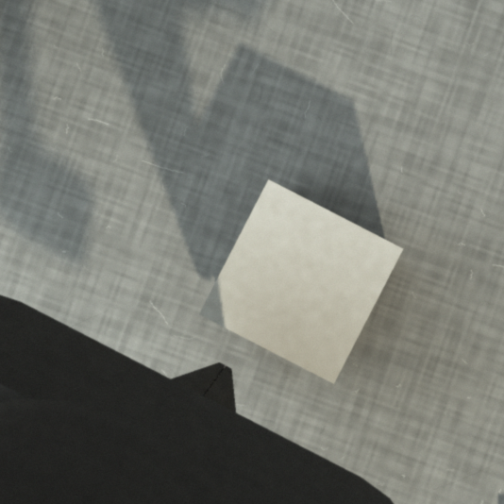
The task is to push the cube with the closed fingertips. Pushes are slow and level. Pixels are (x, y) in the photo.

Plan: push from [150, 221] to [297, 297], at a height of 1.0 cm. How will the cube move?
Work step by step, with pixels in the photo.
In the photo, it goes mostly right.
The center of mass is at [302, 277].
The push's line passes below the center of mass.
Pushing right, below the center of mass, turns it counterclockwise.
Answer: It slides, and turns counterclockwise by about 20° (seen from above).
